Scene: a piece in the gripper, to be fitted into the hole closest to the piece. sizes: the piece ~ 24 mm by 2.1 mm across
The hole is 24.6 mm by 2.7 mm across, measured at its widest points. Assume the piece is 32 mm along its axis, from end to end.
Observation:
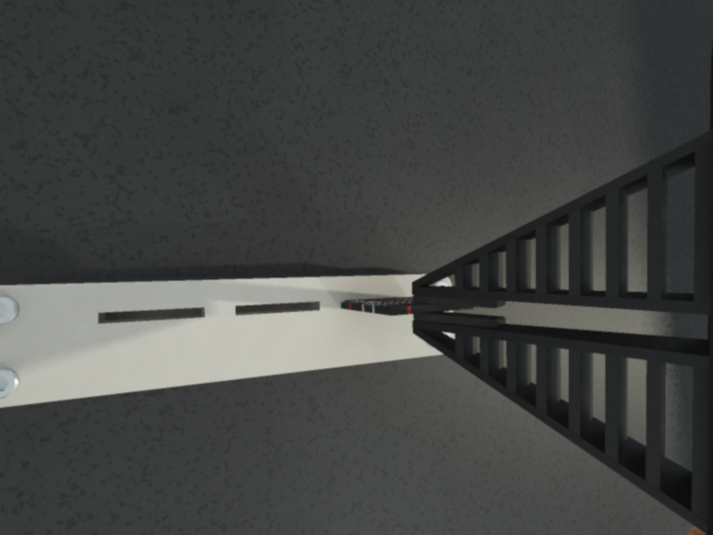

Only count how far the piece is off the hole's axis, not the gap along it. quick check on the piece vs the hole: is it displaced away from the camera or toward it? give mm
toward the camera, 1.7 mm
